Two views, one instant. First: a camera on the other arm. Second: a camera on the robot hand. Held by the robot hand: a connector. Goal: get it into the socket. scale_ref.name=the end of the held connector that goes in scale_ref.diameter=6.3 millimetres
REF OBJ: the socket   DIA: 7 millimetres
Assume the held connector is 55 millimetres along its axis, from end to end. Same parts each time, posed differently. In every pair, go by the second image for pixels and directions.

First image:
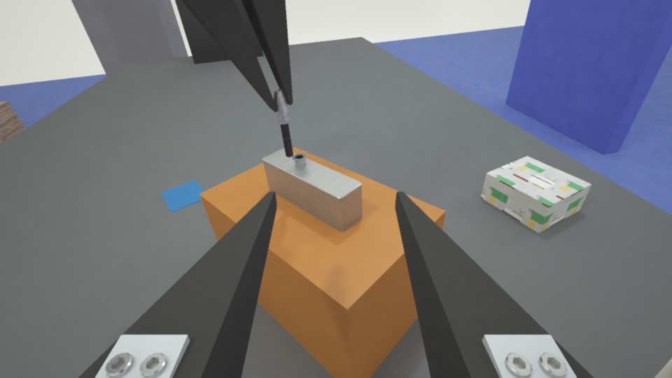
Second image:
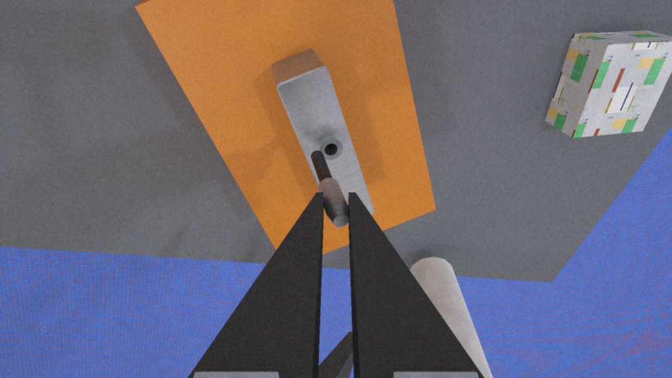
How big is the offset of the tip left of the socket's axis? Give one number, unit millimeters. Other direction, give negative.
7.9

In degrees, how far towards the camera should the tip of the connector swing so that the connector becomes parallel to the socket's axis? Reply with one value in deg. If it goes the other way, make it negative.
0.0

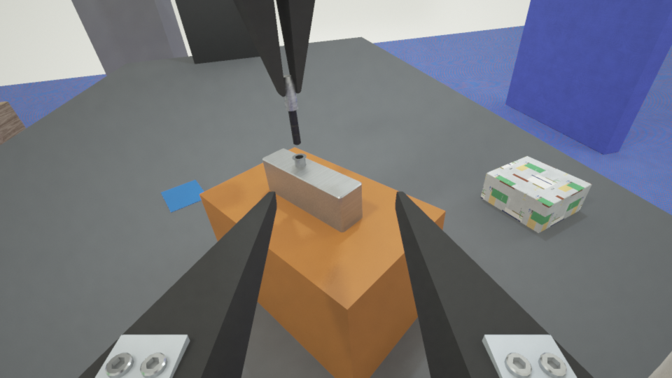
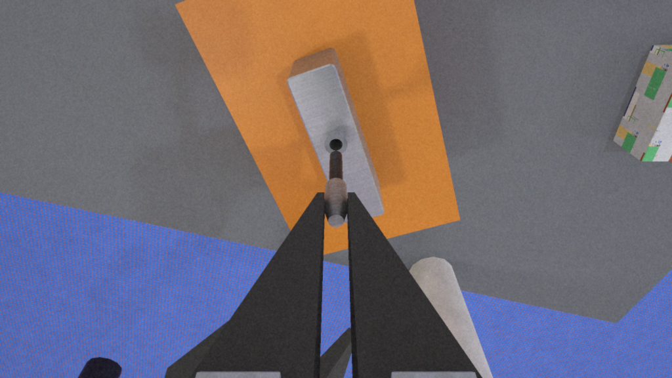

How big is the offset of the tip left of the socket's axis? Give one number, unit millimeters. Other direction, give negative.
0.0

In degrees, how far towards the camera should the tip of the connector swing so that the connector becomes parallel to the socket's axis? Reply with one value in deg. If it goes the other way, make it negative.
0.0
